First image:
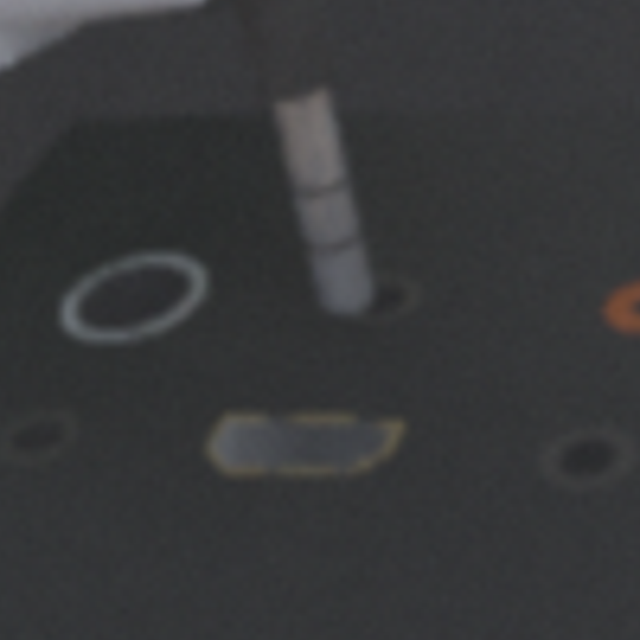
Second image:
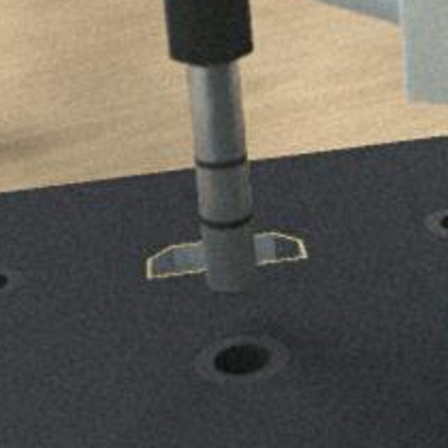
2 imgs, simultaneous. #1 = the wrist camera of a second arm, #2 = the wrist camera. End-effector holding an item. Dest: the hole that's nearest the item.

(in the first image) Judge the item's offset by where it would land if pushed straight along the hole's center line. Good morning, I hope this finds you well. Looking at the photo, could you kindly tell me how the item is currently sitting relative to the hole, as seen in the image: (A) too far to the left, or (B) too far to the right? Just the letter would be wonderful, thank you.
A
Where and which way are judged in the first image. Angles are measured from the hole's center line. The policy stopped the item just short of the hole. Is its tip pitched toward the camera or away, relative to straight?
Its tip is pitched toward the camera.
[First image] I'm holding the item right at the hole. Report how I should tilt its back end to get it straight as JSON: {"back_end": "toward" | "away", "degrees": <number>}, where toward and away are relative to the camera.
{"back_end": "toward", "degrees": 3}
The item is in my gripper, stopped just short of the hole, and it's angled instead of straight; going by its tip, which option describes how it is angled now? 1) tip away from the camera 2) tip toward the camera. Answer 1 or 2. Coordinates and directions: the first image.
2
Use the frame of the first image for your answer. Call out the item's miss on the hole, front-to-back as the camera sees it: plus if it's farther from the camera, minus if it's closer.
-7.4 mm
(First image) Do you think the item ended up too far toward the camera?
Yes
